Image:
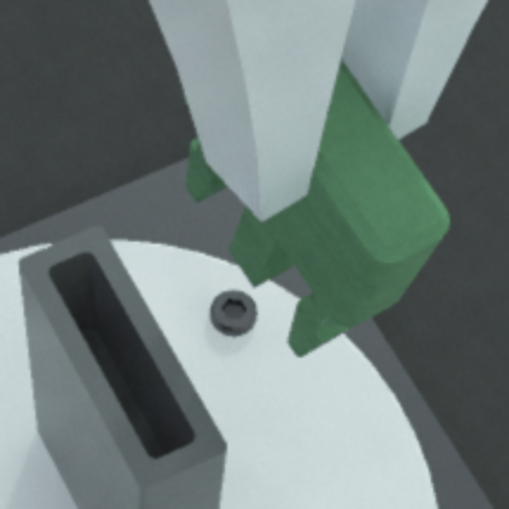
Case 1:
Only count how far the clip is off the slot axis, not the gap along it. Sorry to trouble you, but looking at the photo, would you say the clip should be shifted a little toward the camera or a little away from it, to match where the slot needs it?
toward

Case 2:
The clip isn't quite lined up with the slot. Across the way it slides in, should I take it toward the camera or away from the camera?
toward

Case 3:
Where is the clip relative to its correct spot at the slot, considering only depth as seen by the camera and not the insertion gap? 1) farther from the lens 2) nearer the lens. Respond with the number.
1

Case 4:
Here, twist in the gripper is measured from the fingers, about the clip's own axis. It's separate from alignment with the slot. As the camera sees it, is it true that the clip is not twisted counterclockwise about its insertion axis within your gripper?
Yes

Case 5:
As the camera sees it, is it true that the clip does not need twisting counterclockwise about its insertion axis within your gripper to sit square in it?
No

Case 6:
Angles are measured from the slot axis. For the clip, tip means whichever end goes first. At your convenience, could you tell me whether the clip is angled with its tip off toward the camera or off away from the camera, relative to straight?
Away

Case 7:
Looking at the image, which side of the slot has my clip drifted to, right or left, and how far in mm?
Right, 13.8 mm

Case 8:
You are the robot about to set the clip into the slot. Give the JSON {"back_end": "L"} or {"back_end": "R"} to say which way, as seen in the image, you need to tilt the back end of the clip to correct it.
{"back_end": "L"}

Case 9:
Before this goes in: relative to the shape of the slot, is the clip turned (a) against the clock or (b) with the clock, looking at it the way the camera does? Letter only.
a

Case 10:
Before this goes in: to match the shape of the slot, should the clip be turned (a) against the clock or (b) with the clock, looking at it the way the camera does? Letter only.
b

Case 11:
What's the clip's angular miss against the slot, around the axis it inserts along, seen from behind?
5 degrees counterclockwise
